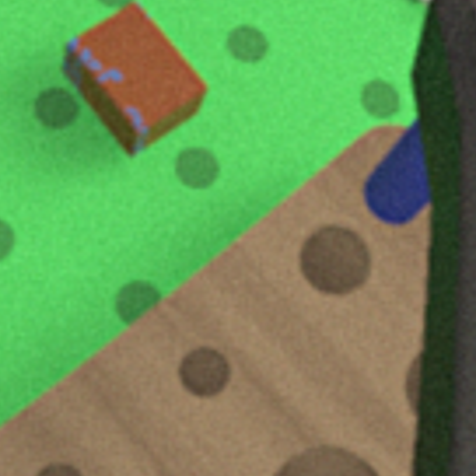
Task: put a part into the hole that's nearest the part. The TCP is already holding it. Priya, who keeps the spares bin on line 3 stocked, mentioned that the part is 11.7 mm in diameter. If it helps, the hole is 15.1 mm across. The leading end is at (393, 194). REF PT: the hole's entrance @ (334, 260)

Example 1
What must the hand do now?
It's lined up and straight, so push it straight in.
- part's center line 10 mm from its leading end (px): (411, 175)
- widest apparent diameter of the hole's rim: 70 px
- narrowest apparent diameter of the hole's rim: 65 px
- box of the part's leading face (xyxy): [363, 165, 423, 225]
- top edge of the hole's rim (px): (331, 226)
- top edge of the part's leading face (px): (390, 165)
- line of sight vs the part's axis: 28 degrees
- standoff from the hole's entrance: 40 mm
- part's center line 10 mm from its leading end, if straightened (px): (411, 174)
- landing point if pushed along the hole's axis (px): (334, 259)
